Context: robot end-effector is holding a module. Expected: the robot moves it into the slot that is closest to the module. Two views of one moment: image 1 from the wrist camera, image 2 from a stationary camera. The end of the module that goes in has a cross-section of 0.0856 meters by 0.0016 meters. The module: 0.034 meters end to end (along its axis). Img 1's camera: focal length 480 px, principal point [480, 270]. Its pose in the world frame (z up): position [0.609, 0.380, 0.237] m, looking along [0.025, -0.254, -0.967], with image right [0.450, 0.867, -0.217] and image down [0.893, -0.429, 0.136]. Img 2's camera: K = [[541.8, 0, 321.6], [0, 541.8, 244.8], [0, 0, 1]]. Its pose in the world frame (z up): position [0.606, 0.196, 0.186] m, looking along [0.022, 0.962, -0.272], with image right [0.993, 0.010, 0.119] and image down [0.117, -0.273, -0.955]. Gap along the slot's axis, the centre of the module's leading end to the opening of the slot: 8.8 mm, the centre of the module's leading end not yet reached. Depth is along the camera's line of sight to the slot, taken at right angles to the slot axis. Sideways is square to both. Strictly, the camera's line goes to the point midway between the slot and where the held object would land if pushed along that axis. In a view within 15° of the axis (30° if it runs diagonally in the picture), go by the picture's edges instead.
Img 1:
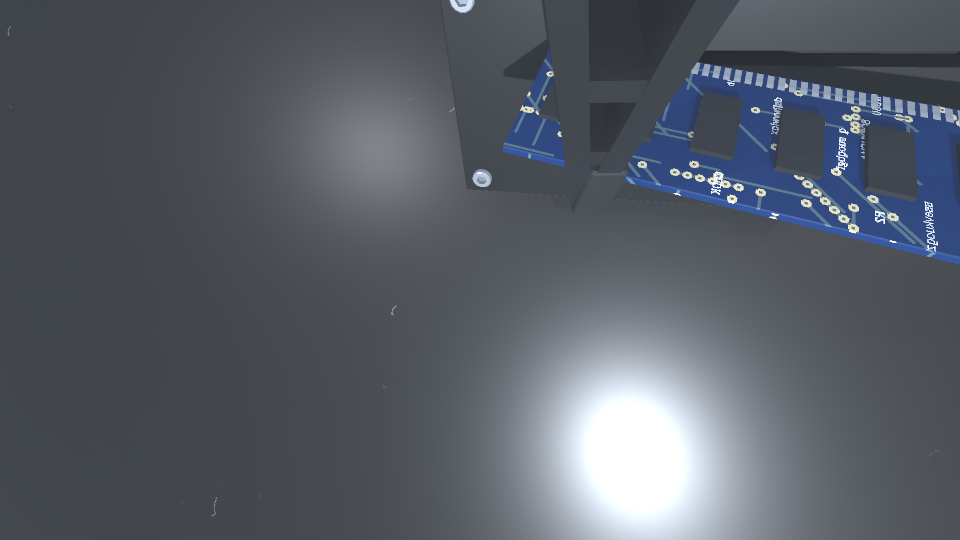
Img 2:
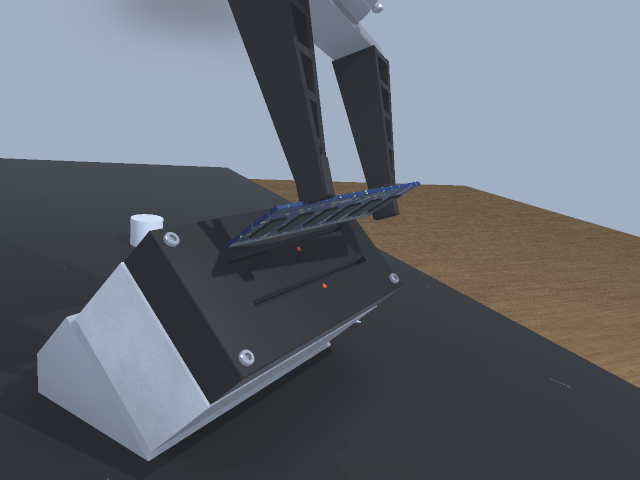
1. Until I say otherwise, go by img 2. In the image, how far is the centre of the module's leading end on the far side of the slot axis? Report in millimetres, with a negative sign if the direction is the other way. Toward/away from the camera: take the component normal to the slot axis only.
0
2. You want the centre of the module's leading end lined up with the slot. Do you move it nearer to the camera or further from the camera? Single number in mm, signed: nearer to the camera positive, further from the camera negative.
0
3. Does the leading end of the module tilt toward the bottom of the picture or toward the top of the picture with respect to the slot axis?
up
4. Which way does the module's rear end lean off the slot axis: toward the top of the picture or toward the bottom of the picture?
down
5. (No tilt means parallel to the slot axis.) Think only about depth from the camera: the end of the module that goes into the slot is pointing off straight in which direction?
Away from the camera
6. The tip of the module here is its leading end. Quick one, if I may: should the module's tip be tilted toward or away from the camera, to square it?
Toward
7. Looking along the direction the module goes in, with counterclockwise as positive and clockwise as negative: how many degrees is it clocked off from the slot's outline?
-5°
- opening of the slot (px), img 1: [755, 58]
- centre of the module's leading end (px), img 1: [765, 77]
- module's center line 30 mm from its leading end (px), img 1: [748, 190]
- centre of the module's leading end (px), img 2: [305, 228]
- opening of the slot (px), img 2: [293, 240]
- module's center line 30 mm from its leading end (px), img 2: [351, 198]
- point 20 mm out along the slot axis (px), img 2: [322, 213]
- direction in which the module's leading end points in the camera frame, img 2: [-0.62, 0.38, 0.69]
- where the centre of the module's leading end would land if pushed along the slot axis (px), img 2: [293, 240]
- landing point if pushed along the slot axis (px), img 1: [758, 56]
